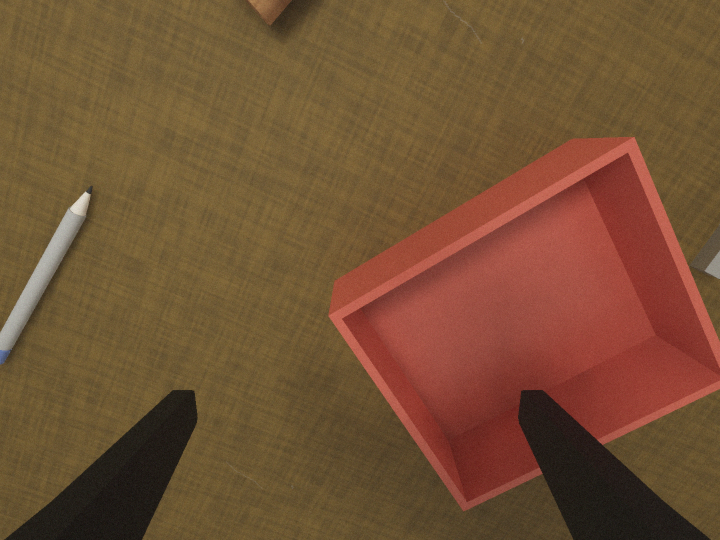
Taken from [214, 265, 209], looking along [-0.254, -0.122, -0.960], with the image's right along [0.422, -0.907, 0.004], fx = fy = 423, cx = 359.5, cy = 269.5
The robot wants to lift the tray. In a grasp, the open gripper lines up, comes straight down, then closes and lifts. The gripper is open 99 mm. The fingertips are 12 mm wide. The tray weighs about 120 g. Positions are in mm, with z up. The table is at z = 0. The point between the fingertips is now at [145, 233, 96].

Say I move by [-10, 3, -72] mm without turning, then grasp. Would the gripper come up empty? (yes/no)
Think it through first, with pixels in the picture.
Open fingertips: [239, 330] and [448, 330]
Their height above the table: 24 mm
Way in: clear.
The fingers overlap it by 23 mm from their tips.
Width at the pads: 15 mm
Once gripped, the pads press on it head-on.
Weight: about 120 g
Center of mass: [512, 320], 75 mm horizontally from the middle of where it's gripped
The pads can hold that.
Answer: no

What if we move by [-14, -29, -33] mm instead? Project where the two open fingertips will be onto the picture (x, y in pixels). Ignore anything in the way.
[284, 408] and [533, 408]

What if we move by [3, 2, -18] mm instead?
[212, 366] and [499, 366]

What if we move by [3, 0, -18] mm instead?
[218, 365] and [505, 365]

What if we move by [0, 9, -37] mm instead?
[208, 339] and [464, 339]

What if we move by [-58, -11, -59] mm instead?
[224, 436] and [432, 436]

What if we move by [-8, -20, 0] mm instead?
[248, 446] and [561, 446]

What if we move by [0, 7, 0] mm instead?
[175, 396] and [500, 396]

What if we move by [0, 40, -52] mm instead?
[149, 295] and [390, 295]
